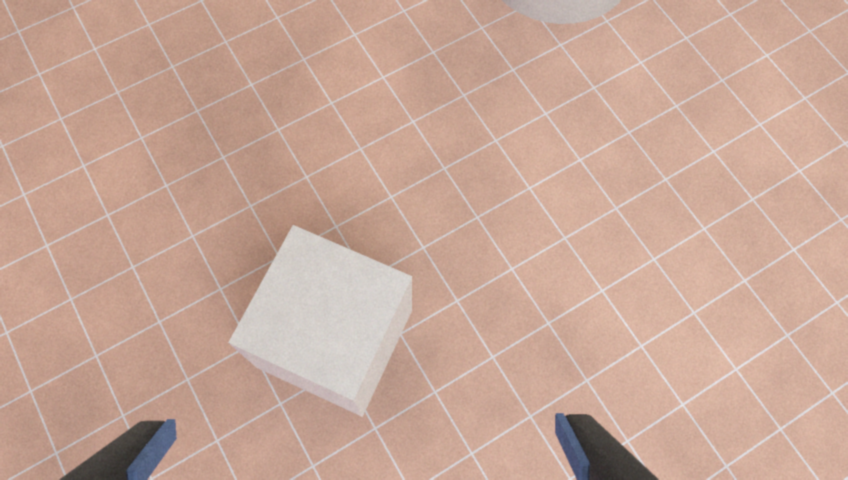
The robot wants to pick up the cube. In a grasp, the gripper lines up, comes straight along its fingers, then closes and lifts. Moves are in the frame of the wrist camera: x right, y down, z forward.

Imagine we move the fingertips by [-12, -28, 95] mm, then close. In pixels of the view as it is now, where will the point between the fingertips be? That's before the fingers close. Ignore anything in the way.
[353, 268]

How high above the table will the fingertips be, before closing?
25 mm

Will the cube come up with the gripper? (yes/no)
yes

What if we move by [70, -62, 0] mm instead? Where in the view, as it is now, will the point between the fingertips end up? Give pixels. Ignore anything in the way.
[715, 119]

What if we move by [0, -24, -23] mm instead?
[355, 321]
